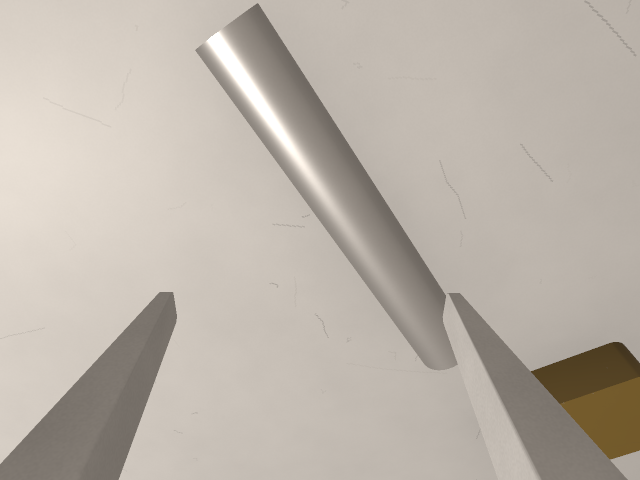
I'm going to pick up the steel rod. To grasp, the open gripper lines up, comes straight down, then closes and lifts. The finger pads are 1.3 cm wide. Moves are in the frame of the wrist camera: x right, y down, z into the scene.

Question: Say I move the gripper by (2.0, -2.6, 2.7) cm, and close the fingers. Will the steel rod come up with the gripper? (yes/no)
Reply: no

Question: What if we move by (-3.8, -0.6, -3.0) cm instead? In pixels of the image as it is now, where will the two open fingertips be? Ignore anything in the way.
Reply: (7, 299) and (337, 300)

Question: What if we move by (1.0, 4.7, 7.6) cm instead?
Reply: (241, 377) and (426, 378)
